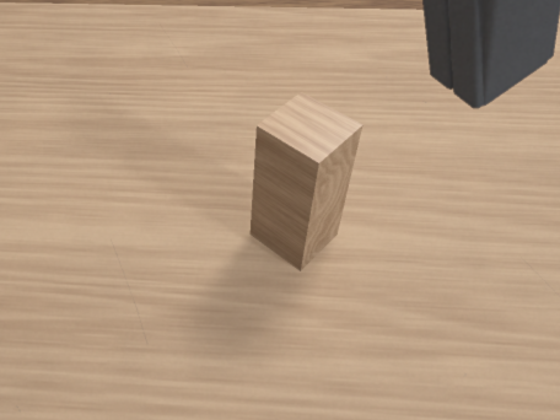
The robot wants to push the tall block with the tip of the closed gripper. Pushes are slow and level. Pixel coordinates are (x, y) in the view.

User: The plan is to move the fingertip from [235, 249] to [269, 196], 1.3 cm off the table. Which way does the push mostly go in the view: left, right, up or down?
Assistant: up

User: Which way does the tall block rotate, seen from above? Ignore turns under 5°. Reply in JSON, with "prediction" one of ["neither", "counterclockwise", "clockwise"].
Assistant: {"prediction": "clockwise"}
